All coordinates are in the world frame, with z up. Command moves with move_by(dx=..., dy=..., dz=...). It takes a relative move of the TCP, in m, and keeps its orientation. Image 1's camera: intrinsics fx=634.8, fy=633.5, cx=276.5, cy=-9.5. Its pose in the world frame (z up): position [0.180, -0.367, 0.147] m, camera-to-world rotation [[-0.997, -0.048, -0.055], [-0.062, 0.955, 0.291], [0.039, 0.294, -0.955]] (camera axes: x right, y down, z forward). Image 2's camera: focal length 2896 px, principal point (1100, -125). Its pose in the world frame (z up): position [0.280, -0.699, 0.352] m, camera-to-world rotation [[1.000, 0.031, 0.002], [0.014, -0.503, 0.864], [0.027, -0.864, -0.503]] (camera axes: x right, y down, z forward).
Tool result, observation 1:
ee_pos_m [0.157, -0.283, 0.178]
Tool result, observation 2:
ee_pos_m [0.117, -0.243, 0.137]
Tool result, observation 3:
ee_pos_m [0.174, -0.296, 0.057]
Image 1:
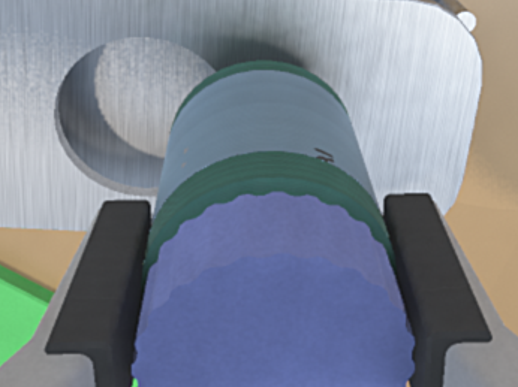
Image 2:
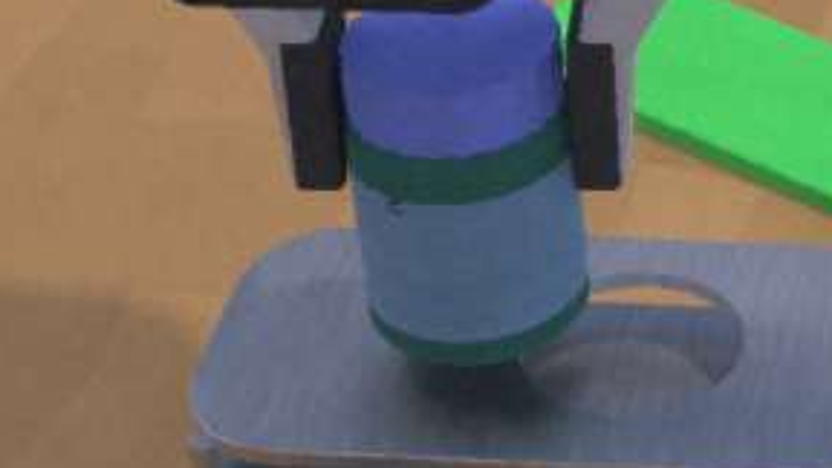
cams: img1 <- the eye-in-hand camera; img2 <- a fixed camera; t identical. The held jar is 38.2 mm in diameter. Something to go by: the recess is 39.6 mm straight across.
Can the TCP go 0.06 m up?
move_by(dx=0.000, dy=0.000, dz=0.060)

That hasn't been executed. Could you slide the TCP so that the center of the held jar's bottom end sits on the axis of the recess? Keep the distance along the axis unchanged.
move_by(dx=0.026, dy=0.001, dz=0.000)
